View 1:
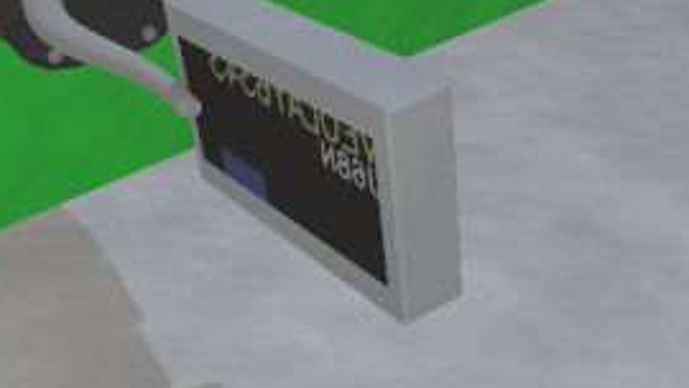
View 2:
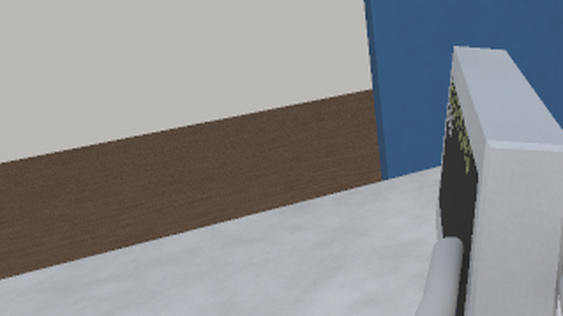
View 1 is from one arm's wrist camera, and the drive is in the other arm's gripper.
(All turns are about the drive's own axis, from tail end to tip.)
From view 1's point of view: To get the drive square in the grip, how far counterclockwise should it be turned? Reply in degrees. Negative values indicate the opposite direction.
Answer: -6
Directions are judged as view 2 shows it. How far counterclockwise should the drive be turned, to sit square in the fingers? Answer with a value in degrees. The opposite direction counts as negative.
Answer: +6
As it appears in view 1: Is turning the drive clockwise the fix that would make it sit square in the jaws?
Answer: yes
